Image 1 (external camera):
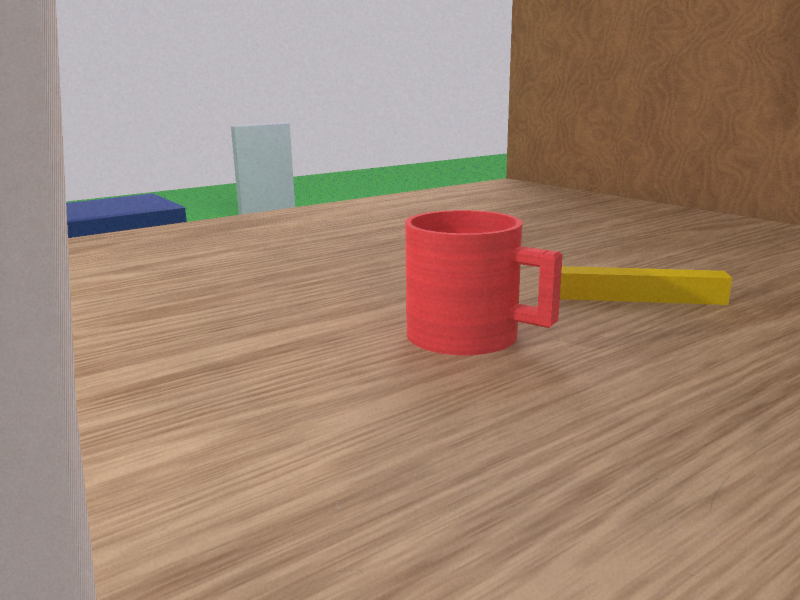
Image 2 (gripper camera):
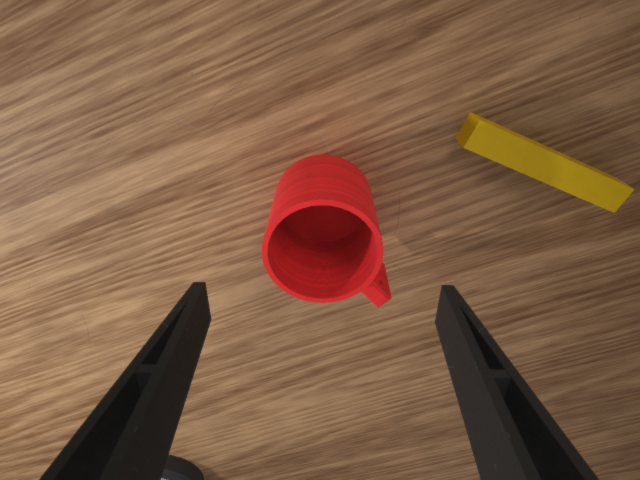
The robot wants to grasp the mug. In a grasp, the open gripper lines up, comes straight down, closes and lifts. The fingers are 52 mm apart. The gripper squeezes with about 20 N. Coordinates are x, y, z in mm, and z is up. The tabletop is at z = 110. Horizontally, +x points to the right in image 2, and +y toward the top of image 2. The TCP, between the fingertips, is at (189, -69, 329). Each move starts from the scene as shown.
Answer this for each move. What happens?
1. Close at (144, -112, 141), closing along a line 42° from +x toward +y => The fingers miss it, and close on air.
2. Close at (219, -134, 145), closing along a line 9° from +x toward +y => It's held firmly, and lifts cleanly.
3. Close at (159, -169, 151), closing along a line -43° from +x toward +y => A finger hits the mug on the way in.
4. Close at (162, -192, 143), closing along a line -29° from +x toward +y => The fingers miss it, and close on air.
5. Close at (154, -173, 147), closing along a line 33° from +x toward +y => It's held firmly, and lifts cleanly.
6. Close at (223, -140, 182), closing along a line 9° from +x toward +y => It's held firmly, and lifts cleanly.
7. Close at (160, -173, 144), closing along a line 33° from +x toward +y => It's held firmly, and lifts cleanly.
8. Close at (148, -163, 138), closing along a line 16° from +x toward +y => It's held firmly, and lifts cleanly.
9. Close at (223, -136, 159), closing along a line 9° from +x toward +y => It's held firmly, and lifts cleanly.
